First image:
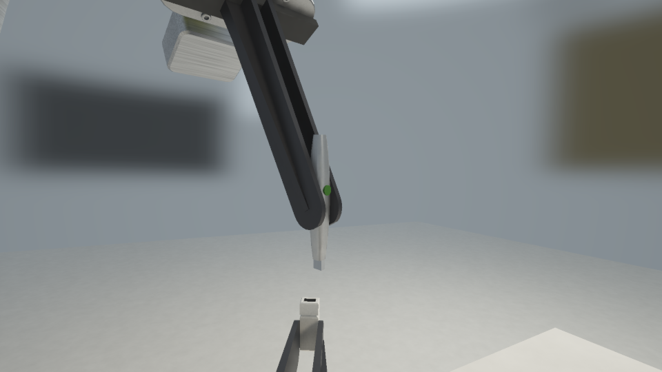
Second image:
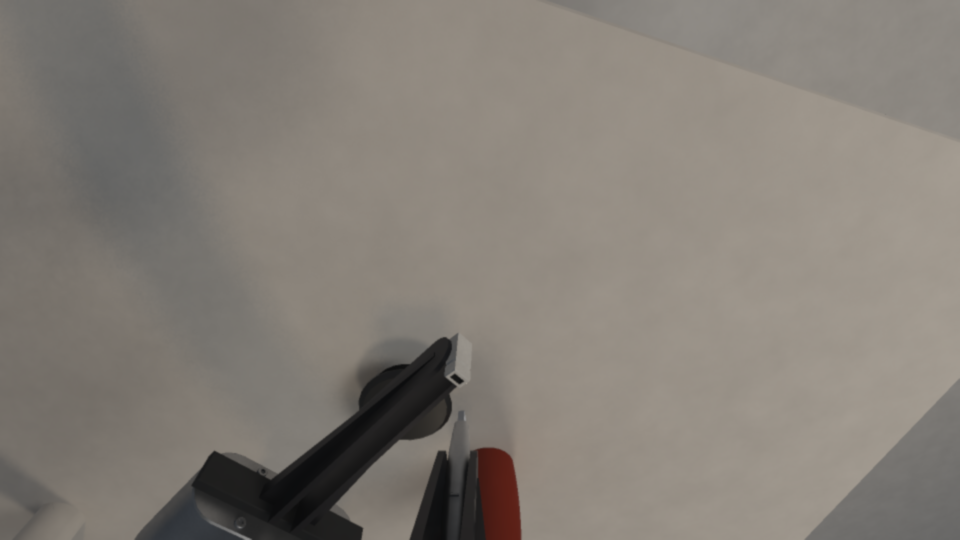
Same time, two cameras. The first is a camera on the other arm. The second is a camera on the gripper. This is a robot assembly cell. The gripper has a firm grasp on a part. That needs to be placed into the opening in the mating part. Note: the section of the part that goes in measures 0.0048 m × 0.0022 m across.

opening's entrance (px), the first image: x=309, y=300
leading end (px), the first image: x=318, y=268
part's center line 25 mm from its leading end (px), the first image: x=319, y=213
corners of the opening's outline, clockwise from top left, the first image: x=304, y=298, x=316, y=298, x=315, y=301, x=303, y=301
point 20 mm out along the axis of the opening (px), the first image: x=310, y=257
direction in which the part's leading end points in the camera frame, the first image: [-0.01, 0.99, 0.12]
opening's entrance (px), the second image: x=457, y=379
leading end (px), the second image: x=462, y=415
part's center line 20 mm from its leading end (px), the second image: x=458, y=464
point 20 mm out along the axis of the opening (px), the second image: x=453, y=420
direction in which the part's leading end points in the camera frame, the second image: [0.02, -0.50, 0.87]
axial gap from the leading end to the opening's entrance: 15.0 mm
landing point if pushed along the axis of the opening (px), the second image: x=464, y=385
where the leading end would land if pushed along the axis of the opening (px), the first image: x=318, y=300

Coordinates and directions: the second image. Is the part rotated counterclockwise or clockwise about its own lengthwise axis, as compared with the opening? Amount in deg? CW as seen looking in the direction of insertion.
37.3° clockwise

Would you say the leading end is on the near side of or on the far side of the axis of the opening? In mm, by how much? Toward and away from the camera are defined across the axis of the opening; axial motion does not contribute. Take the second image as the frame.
2.8 mm to the far side

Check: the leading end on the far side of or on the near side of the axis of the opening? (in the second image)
far side
